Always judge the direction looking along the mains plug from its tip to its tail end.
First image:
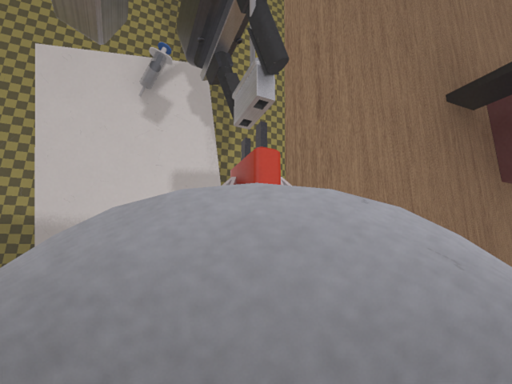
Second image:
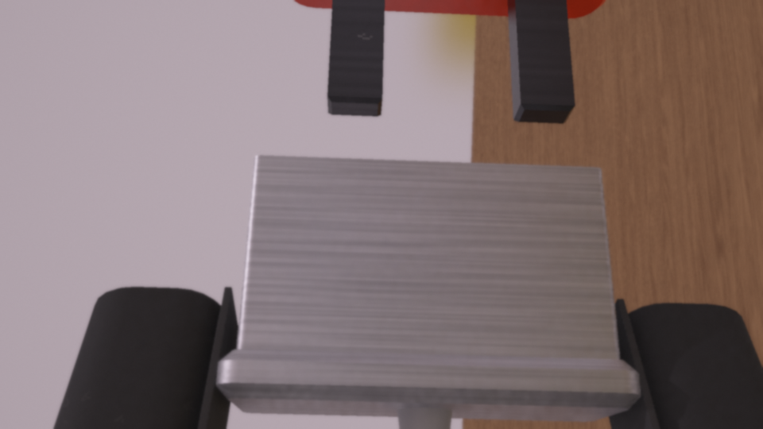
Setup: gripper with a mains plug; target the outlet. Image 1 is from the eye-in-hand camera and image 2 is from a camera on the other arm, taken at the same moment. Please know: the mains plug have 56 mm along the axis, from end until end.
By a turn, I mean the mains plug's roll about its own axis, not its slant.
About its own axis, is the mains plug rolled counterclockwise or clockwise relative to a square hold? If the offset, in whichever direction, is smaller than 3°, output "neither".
counterclockwise

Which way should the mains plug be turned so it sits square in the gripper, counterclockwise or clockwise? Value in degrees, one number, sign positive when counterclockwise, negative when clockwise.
-25
